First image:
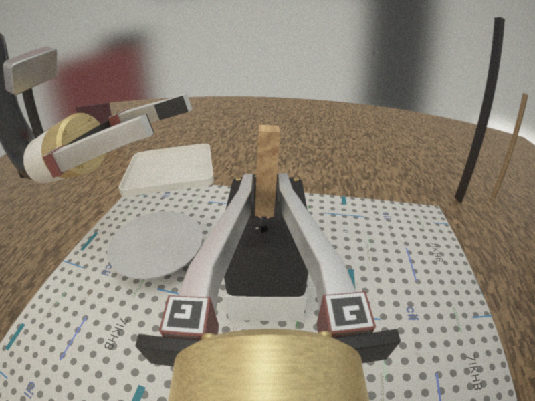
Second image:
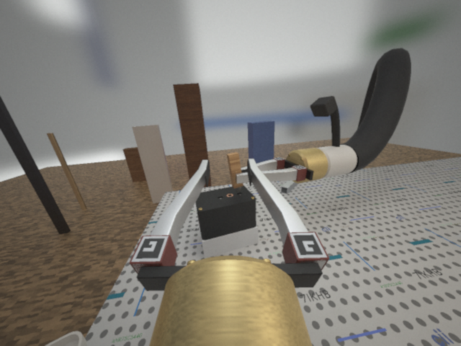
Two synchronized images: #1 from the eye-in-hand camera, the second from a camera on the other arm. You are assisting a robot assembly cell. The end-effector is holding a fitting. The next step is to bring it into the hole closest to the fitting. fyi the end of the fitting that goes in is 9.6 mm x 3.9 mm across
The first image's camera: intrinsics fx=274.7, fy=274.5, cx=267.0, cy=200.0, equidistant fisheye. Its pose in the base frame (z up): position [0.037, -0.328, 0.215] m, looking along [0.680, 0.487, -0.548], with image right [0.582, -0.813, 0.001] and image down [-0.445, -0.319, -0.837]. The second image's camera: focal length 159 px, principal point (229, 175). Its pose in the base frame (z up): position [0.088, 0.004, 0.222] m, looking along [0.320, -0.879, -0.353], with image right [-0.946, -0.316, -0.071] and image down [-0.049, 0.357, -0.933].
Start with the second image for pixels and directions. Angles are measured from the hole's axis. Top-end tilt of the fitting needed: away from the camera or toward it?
The top end needs tilting 2° toward the camera.
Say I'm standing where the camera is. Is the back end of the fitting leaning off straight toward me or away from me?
Away
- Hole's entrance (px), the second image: (239, 193)
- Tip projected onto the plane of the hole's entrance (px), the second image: (238, 193)
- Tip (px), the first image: (263, 224)
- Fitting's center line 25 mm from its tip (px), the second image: (236, 179)
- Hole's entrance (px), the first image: (264, 228)
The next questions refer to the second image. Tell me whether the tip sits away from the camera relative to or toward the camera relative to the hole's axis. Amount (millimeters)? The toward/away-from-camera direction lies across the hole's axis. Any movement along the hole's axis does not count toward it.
Toward, 0.9 mm
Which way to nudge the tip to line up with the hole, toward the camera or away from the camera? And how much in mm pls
Away, 0.9 mm
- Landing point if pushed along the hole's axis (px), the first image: (263, 227)
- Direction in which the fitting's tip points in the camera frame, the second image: [0.16, 0.93, 0.32]
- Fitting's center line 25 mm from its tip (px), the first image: (265, 193)
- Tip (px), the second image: (238, 192)
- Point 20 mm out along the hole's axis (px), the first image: (263, 205)
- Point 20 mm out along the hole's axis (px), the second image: (238, 183)
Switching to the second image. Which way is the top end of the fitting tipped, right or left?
It's tipped left.
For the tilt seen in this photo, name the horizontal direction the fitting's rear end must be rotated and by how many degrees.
Right, 5°
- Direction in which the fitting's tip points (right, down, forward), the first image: [-0.06, 0.87, 0.48]
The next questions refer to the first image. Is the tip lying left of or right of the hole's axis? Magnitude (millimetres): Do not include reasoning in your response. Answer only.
Left, 0.5 mm
